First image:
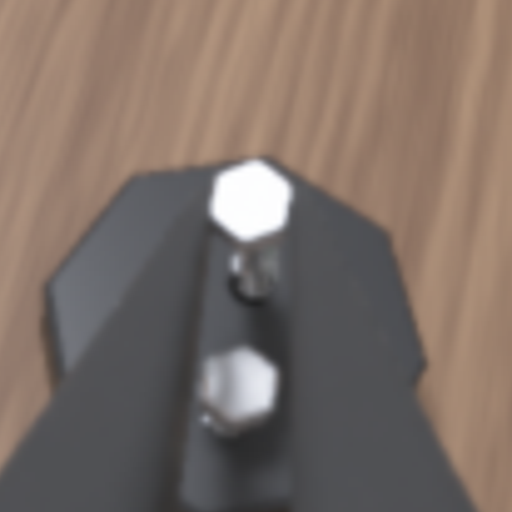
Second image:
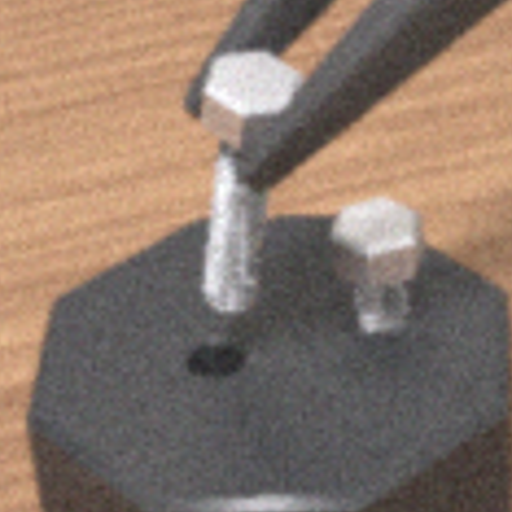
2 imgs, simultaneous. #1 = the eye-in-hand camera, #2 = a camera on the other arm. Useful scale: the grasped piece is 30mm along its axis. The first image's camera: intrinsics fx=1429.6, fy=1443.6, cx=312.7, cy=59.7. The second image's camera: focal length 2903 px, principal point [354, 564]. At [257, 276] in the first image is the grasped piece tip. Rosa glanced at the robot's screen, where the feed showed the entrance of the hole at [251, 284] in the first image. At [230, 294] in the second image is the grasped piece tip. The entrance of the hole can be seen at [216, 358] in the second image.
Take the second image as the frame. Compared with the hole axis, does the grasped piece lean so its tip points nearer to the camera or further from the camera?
Further
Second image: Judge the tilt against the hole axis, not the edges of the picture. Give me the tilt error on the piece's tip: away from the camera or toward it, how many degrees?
Away from the camera, 7°
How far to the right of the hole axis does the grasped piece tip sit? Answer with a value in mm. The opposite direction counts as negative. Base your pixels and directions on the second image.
2
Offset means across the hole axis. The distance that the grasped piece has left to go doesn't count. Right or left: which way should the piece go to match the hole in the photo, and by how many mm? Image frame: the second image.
Left, 2 mm
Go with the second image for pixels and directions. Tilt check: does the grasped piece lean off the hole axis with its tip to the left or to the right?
Left
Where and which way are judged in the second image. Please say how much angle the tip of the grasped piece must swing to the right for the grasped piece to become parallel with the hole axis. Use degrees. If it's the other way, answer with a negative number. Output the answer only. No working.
10
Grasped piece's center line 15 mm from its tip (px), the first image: [254, 241]
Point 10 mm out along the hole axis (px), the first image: [261, 255]
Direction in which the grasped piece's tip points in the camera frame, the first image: [-0.01, 0.44, 0.90]
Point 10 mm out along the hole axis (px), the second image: [207, 286]
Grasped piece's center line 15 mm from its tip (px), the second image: [242, 190]
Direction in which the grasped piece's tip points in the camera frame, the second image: [-0.12, 0.66, 0.74]
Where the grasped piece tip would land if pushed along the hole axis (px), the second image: [237, 352]
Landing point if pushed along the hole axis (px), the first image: [249, 300]
